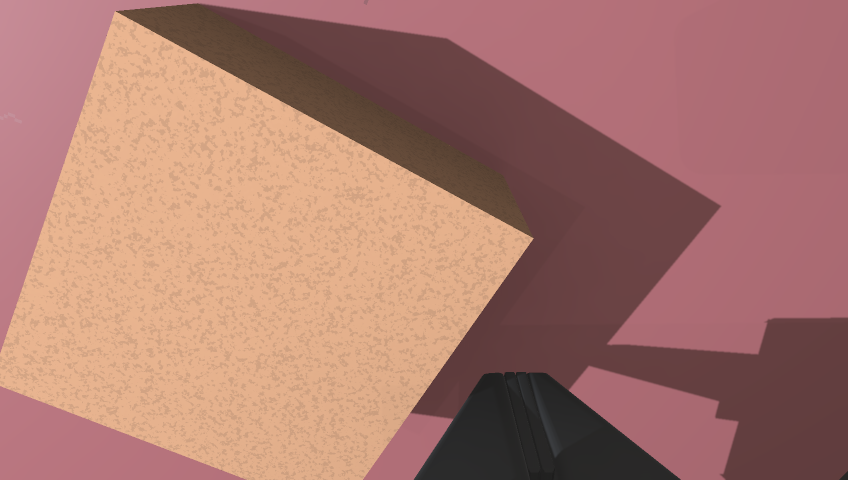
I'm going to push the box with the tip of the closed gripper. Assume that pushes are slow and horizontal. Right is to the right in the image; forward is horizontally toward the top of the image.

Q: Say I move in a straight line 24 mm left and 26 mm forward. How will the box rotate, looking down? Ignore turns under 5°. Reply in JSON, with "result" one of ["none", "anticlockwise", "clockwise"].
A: {"result": "anticlockwise"}
